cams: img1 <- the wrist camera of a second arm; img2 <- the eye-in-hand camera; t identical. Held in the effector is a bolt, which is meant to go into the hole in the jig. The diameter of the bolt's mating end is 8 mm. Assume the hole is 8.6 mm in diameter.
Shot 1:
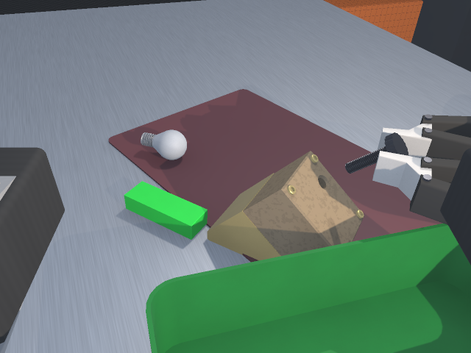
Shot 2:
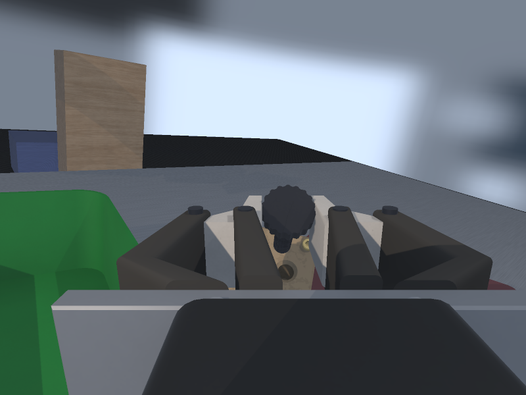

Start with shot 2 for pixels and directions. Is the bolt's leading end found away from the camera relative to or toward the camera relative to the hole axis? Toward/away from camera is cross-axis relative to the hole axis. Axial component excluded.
Away
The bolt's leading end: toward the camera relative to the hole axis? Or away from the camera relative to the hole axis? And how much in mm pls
Away, 1.9 mm
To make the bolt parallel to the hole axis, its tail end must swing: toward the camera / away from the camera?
Away
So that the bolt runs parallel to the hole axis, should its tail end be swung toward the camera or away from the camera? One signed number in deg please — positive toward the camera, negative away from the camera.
-5.8
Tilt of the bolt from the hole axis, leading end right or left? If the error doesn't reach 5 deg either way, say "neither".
neither
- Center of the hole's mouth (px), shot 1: x=323, y=182
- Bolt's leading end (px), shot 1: x=348, y=168
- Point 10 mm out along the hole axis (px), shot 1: x=334, y=176
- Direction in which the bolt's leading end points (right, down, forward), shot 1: [-0.66, 0.35, 0.66]
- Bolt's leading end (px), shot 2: x=282, y=245
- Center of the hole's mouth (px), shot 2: x=285, y=270
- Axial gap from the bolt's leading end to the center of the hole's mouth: 25.7 mm
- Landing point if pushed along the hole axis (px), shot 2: x=279, y=266
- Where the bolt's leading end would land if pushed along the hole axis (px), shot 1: x=320, y=183
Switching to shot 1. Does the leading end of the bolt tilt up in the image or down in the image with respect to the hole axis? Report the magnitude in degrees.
Up, 4.9 deg
